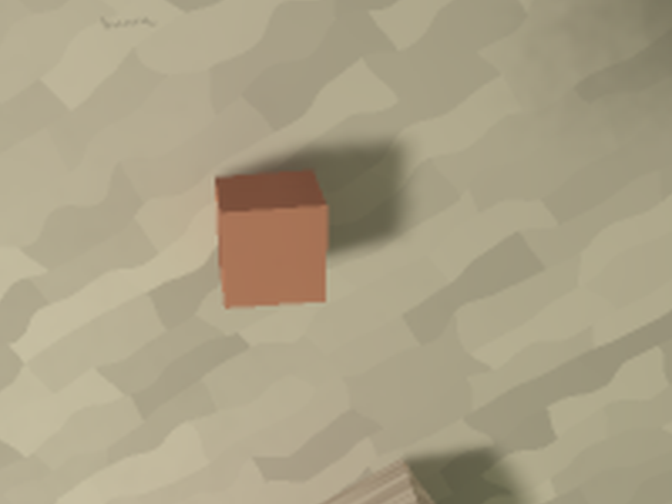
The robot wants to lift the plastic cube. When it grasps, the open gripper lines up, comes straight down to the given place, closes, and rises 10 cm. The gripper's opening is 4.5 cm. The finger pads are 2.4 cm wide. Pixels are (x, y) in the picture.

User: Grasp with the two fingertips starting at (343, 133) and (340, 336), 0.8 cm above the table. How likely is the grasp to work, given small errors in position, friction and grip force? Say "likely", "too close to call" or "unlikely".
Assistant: likely
